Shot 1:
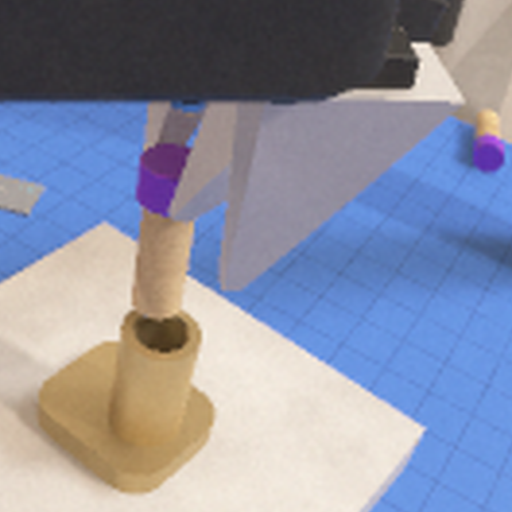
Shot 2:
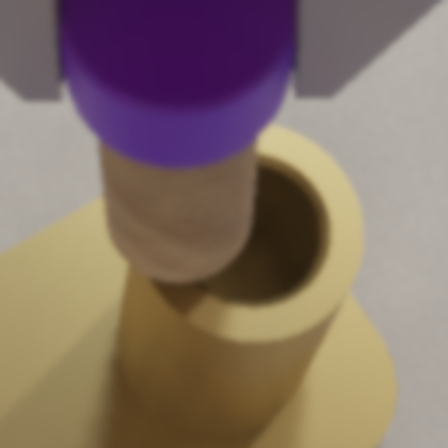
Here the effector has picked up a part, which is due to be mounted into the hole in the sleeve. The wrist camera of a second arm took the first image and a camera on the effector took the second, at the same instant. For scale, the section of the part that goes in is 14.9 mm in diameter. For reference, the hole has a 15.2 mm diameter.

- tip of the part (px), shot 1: (155, 305)
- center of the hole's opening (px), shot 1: (161, 331)
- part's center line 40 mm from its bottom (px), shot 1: (172, 189)
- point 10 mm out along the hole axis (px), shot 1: (166, 306)
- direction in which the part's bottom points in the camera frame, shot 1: [-0.05, 0.84, 0.54]
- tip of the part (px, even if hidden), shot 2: (178, 214)
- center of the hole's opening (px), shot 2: (250, 228)
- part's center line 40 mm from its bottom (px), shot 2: (177, 47)
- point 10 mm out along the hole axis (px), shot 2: (261, 194)
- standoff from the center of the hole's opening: 3.2 mm
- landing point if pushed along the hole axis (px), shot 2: (175, 225)
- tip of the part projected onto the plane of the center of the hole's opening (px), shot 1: (154, 313)
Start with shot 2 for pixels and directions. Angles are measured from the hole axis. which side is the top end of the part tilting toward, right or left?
left
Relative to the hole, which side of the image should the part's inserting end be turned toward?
Left
